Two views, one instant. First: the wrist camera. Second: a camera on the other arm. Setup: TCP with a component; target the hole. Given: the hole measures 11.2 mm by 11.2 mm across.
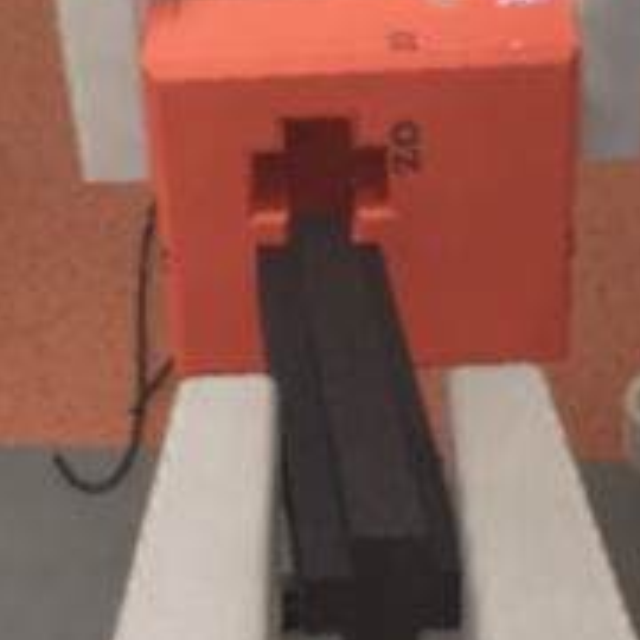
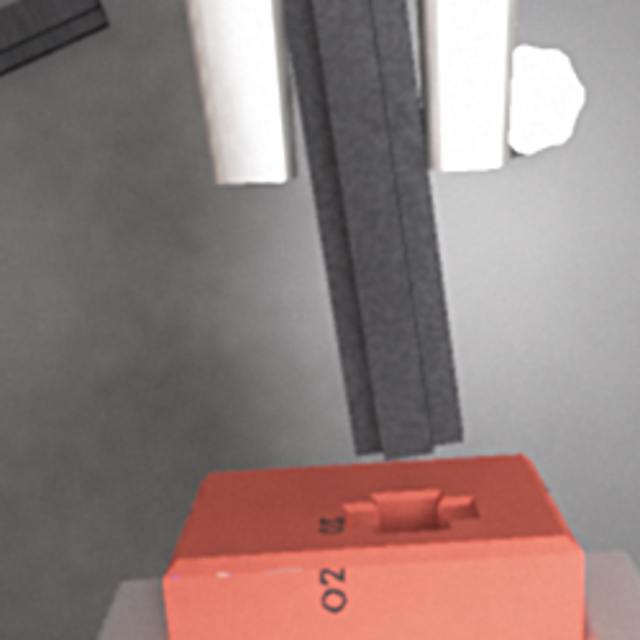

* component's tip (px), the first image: (317, 267)
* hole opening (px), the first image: (321, 183)
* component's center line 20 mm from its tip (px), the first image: (343, 397)
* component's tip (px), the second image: (410, 443)
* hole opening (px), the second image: (409, 511)
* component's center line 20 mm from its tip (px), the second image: (378, 227)
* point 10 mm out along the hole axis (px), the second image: (404, 404)
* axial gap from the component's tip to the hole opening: 5.0 mm
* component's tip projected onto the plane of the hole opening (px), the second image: (412, 494)
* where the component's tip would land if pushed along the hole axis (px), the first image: (317, 239)
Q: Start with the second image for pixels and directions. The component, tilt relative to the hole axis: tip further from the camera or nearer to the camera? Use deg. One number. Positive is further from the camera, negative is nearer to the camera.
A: 0
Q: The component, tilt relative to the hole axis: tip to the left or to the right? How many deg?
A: 5° right
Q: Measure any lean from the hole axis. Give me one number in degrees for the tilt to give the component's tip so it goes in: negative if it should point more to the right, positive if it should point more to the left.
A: +5°
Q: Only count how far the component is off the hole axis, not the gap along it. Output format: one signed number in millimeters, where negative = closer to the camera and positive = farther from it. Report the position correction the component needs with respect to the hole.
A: -5.2
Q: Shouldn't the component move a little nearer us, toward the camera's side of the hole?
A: Yes
